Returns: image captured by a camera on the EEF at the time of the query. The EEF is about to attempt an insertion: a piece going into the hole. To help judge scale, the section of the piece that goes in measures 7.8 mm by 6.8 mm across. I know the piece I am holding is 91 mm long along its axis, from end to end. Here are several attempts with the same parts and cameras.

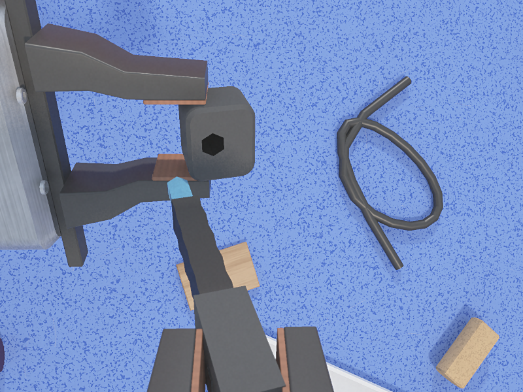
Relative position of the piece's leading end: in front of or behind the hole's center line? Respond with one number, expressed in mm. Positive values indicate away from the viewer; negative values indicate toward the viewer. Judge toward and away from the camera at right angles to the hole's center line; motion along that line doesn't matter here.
10

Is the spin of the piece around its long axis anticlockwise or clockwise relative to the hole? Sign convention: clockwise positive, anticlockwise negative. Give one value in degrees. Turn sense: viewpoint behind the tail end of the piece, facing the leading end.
1

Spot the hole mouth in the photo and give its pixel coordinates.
(213, 144)

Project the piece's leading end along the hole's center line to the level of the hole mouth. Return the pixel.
(177, 185)

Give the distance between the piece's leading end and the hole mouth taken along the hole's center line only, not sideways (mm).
0

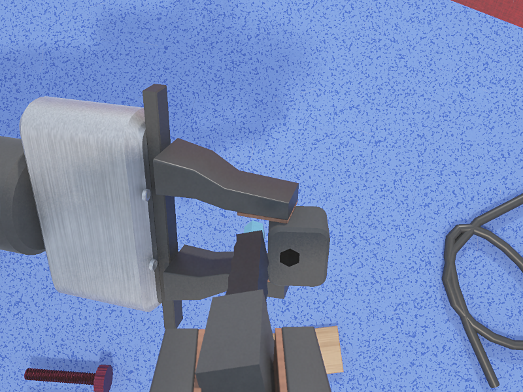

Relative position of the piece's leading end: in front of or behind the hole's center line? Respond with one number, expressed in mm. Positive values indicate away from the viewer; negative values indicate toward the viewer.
-14

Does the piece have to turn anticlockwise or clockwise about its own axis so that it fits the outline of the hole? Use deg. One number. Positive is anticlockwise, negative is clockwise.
-12

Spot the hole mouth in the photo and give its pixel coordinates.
(289, 257)

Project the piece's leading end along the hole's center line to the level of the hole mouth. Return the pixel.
(255, 224)

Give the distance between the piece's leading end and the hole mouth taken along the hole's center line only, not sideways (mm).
3

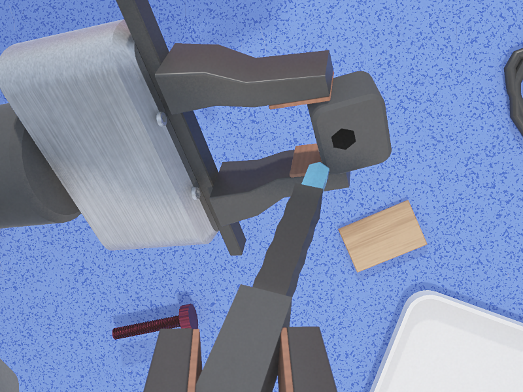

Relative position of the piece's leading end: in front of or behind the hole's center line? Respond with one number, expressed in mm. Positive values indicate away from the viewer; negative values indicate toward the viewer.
8

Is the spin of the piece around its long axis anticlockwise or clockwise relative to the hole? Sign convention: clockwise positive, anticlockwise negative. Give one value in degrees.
17

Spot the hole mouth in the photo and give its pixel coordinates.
(343, 139)

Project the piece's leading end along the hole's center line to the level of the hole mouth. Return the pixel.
(318, 168)

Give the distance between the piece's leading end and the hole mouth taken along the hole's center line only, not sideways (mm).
1

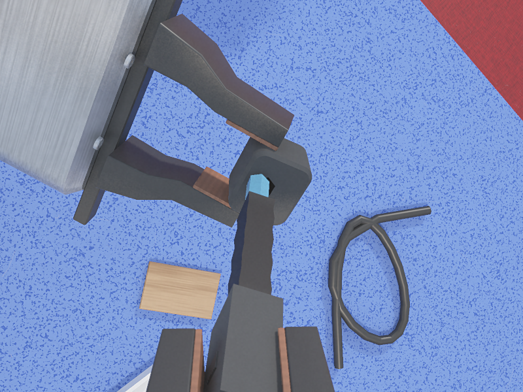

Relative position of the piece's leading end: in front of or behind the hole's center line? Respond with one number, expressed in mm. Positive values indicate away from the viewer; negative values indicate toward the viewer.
-3

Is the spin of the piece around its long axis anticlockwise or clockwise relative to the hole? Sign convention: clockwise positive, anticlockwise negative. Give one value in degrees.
-7

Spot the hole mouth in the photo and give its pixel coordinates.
(263, 186)

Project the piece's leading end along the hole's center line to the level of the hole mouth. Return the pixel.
(258, 180)

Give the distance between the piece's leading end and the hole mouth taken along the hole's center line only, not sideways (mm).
1

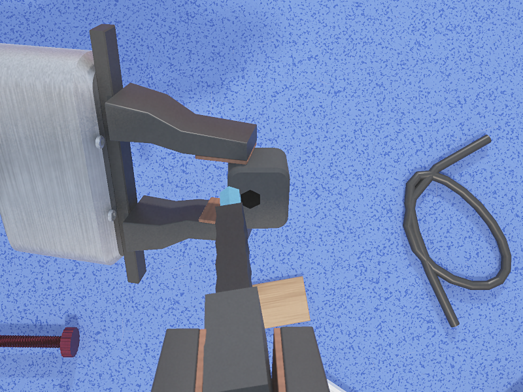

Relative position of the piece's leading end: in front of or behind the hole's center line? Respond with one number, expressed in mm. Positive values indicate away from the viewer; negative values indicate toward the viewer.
-8

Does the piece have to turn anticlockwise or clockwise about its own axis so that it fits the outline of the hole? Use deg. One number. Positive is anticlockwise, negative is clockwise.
-9

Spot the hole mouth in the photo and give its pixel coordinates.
(250, 199)

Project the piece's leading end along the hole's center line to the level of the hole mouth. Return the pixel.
(230, 180)

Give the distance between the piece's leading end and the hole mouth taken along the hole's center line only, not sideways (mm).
11

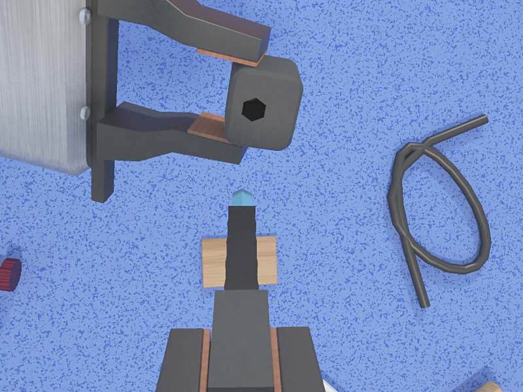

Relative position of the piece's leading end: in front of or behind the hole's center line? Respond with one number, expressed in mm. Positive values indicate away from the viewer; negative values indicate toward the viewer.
32

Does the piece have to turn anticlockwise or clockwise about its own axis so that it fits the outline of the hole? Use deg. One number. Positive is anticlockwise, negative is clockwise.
-9

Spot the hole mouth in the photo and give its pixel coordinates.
(253, 109)

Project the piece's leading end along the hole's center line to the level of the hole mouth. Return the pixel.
(241, 192)

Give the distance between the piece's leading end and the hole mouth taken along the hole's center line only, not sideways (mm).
3

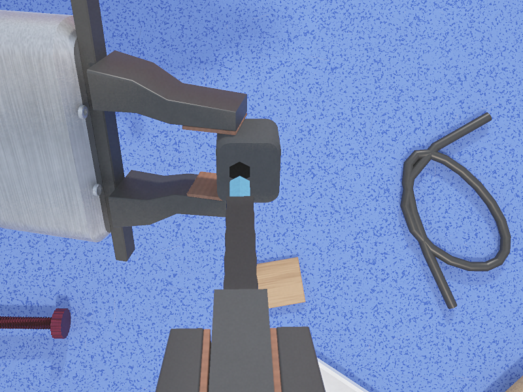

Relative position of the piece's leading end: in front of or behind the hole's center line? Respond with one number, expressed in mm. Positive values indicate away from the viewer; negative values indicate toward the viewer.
0

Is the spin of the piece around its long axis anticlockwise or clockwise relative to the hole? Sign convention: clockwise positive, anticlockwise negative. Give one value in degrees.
0

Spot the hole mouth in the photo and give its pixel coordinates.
(239, 171)

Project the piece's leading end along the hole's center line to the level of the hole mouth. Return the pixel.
(239, 171)

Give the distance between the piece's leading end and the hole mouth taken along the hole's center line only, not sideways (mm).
9

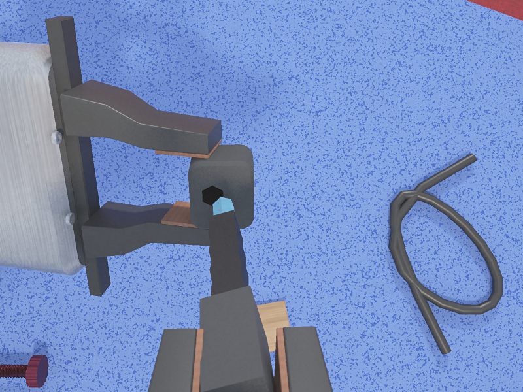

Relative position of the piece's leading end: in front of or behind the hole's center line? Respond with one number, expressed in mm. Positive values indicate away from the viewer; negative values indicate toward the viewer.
2

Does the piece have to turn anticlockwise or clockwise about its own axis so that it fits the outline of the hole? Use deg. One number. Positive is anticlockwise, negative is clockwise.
-14

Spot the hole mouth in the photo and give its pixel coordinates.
(212, 196)

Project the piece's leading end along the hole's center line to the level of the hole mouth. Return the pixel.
(223, 202)

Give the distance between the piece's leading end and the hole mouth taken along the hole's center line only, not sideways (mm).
3
